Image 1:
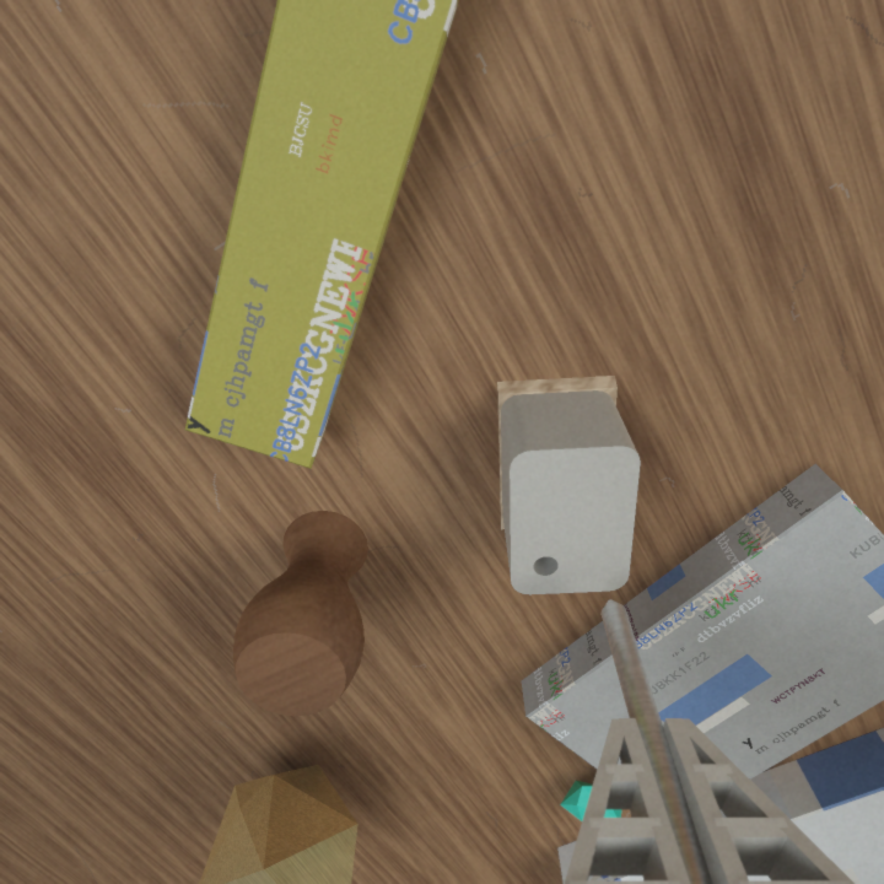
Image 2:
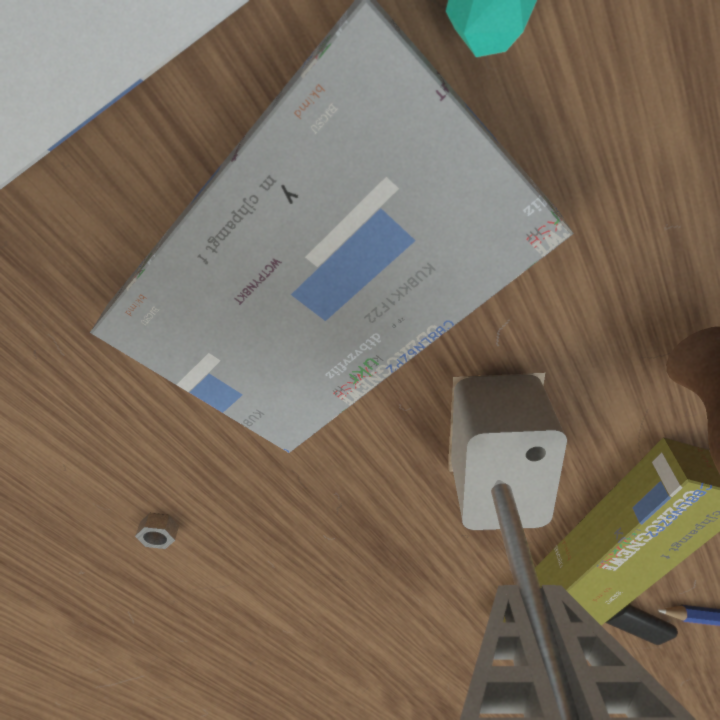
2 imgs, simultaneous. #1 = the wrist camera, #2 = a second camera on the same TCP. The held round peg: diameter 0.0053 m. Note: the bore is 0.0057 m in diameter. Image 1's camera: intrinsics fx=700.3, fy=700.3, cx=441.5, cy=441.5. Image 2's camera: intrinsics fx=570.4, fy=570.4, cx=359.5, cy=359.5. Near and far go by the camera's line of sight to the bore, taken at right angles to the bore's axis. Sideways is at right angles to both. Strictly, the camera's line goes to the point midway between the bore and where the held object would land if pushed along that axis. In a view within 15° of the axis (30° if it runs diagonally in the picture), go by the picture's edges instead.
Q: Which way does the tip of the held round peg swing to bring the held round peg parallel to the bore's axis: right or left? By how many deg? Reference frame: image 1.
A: 0 degrees

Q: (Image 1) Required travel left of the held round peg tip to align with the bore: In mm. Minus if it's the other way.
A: 11.9

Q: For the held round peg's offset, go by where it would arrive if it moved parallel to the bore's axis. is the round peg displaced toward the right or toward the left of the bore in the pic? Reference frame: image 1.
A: toward the right

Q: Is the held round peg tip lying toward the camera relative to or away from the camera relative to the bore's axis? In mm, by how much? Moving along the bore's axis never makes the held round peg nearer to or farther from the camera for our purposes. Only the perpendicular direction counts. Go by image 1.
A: Away, 4.0 mm

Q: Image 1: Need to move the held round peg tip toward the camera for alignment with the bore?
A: Yes

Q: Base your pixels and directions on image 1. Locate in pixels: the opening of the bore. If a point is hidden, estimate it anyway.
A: (545, 566)

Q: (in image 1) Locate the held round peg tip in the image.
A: (610, 601)

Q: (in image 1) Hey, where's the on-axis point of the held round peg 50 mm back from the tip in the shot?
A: (677, 830)

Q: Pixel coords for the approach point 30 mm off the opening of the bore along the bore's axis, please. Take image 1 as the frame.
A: (565, 669)

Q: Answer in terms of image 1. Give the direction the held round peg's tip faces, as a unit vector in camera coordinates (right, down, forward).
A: [0.00, -0.51, 0.86]

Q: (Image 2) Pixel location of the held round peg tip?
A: (498, 481)

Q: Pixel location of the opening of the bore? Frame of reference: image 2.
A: (535, 454)

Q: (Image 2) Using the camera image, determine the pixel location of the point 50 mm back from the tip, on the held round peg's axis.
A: (552, 676)

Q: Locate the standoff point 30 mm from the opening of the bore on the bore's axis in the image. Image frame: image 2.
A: (568, 543)

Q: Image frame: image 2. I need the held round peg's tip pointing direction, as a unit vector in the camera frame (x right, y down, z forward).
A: [0.00, -0.56, 0.83]

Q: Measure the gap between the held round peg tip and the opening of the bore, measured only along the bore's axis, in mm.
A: 11.0 mm

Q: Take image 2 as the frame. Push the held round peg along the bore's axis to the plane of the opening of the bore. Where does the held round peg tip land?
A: (490, 452)

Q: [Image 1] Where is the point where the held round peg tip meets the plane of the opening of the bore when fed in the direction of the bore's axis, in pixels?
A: (600, 568)
